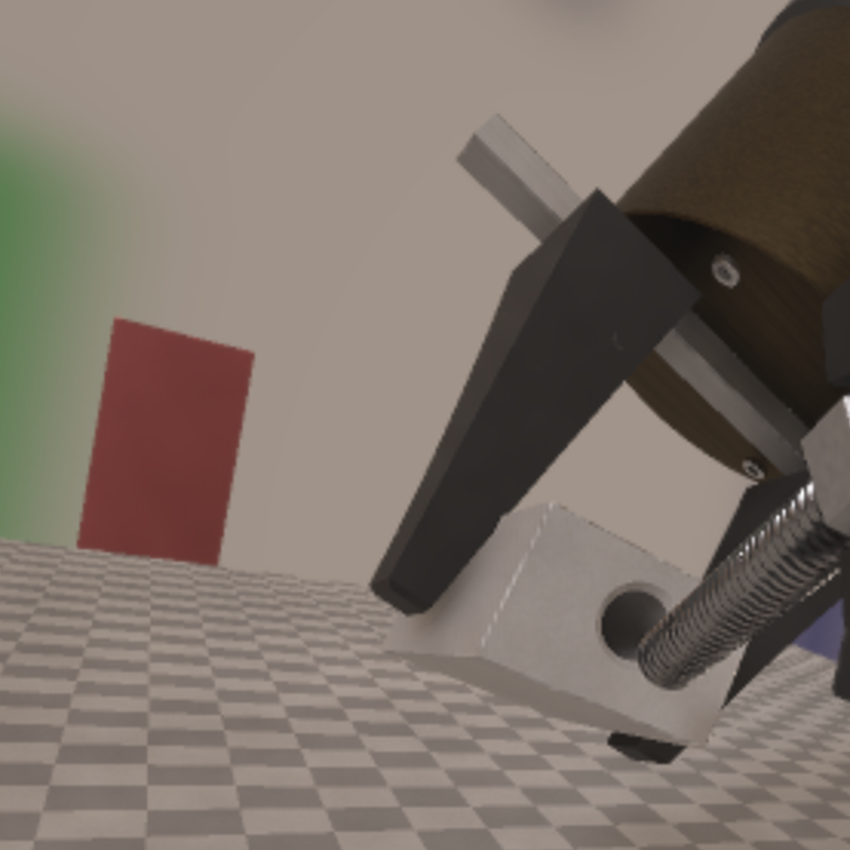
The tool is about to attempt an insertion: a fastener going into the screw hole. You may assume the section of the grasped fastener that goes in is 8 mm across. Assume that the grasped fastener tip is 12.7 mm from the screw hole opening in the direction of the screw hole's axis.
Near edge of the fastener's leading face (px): (636, 660)
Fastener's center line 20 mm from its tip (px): (742, 597)
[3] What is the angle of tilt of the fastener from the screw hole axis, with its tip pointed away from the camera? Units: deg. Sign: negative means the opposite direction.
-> 3
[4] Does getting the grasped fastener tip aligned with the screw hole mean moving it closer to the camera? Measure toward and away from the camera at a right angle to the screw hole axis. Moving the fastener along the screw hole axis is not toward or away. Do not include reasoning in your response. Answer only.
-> No
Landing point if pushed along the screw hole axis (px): (625, 657)
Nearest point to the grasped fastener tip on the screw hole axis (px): (684, 625)
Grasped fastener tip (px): (668, 659)
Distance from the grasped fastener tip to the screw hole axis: 5 mm
